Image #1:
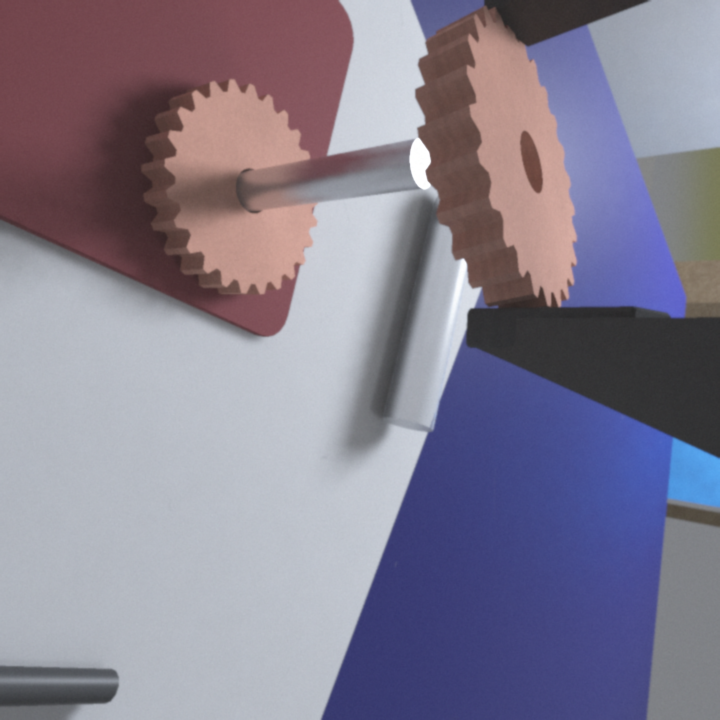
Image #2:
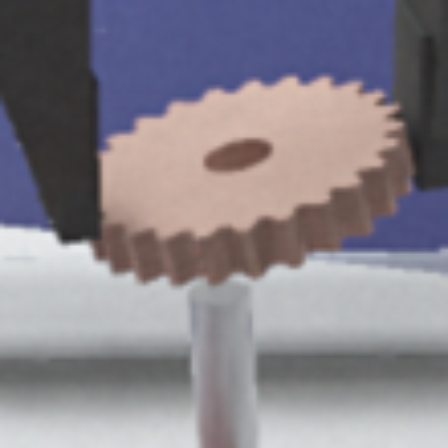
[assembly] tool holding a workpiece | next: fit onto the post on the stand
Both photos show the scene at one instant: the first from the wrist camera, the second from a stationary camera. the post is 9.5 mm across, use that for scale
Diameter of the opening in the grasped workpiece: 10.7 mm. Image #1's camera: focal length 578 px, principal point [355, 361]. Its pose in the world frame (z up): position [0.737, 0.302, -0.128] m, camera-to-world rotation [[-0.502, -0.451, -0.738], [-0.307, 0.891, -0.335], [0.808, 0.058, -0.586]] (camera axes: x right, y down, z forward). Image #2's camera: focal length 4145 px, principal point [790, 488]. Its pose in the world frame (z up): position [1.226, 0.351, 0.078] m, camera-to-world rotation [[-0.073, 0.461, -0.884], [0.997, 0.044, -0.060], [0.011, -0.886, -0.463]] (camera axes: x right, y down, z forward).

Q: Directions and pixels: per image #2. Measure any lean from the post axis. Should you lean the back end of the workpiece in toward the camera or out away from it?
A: away
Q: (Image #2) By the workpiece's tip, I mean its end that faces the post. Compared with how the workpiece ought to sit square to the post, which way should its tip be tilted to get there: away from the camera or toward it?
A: Toward it
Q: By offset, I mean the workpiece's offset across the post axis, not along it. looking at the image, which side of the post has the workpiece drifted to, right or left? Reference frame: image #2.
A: right
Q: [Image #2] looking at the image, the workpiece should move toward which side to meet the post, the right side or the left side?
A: the left side
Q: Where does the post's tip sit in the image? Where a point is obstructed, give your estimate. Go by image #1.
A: [423, 163]
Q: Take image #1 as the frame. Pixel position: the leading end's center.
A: [486, 177]
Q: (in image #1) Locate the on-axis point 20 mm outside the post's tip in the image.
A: [523, 147]
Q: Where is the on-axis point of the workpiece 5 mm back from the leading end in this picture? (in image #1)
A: [514, 168]
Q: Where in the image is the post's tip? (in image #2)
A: [218, 291]
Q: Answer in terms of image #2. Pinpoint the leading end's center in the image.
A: [251, 203]
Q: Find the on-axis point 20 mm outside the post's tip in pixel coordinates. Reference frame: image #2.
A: [211, 169]
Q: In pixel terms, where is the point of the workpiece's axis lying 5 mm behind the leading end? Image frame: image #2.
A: [243, 174]
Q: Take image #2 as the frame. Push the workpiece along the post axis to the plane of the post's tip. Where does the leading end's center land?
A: [255, 291]
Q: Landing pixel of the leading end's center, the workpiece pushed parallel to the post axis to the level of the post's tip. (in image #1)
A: [416, 187]
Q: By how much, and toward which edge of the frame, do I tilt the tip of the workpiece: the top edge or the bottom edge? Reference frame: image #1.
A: 10° toward the top edge
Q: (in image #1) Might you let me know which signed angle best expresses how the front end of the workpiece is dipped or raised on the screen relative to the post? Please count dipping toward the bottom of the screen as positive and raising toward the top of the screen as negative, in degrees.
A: +10°
